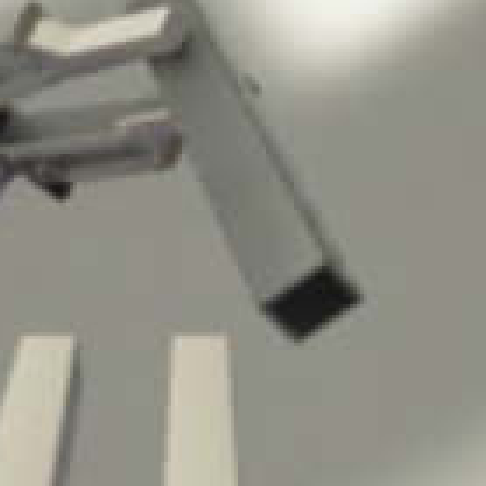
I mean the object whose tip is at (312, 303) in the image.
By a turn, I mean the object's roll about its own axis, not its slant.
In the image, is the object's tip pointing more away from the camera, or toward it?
toward

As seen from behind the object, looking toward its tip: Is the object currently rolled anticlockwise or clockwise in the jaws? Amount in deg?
7° anticlockwise

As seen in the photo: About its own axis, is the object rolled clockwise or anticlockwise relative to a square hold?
clockwise

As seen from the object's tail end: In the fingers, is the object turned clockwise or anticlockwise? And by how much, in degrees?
7° anticlockwise
